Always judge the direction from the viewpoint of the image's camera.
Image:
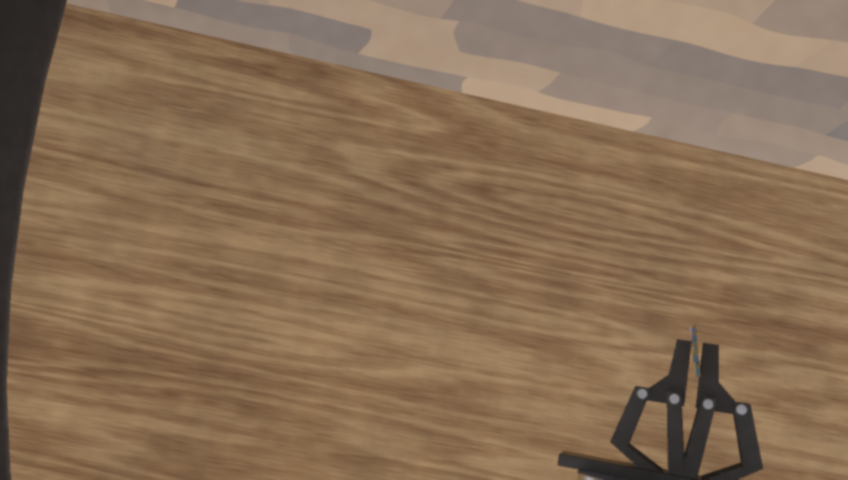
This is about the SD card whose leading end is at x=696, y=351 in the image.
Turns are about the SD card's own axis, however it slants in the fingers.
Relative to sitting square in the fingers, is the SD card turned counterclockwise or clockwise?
counterclockwise

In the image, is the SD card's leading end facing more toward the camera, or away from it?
toward
